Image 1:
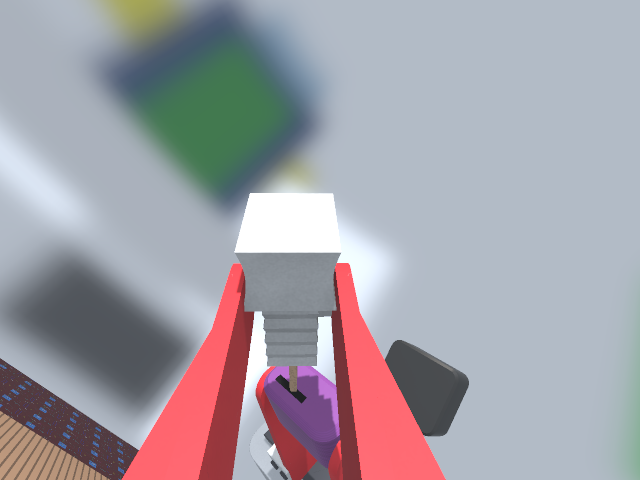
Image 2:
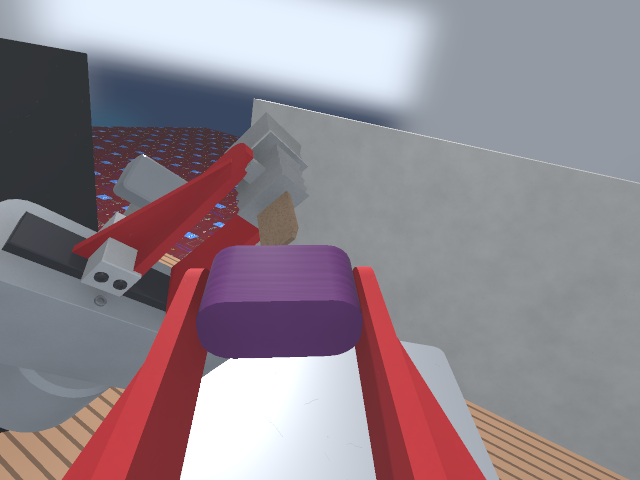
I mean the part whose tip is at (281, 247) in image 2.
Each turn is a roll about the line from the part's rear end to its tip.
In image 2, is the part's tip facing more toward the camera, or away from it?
toward
